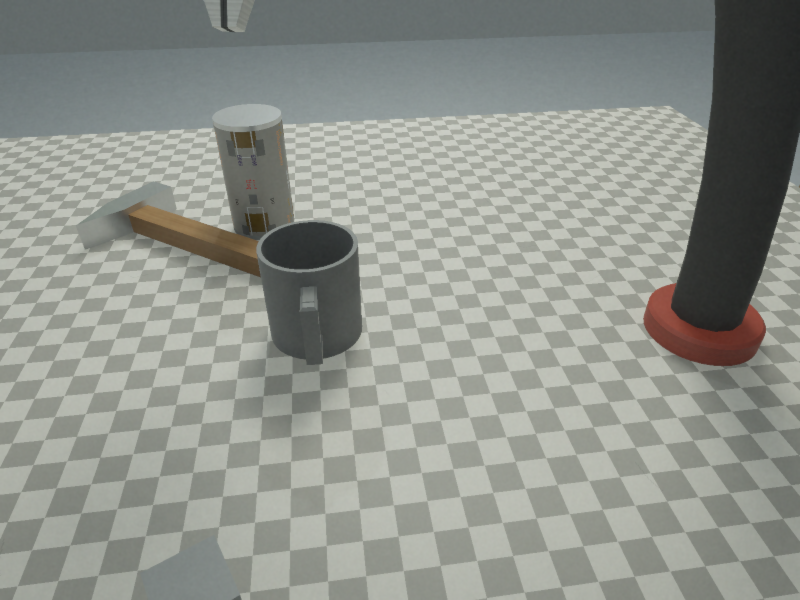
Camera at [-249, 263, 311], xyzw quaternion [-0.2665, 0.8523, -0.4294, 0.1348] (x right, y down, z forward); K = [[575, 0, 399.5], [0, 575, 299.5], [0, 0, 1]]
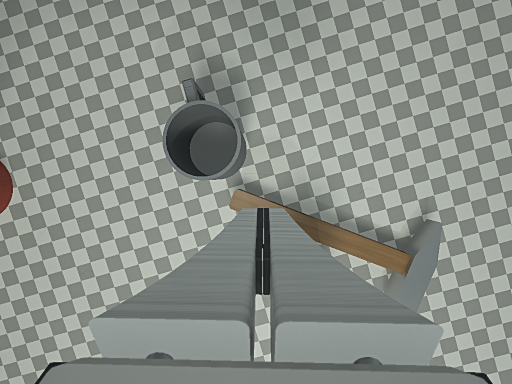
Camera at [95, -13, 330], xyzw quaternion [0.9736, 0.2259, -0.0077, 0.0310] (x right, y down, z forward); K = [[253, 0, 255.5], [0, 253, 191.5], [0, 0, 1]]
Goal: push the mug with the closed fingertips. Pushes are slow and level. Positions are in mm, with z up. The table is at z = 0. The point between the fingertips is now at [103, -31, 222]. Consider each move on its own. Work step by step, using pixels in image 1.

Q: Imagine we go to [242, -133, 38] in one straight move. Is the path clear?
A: Path of the gripper's tip: [228, 30] to [243, 175]
Height above the table: 222 mm to 38 mm
After 133 mm, a finger hits the can at [240, 123].
Answer: No

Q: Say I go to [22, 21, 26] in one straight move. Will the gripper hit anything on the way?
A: Path of the gripper's tip: [228, 30] to [292, 323]
Height above the table: 222 mm to 26 mm
After 153 mm, a finger hits the mug at [267, 237].
Answer: Yes.
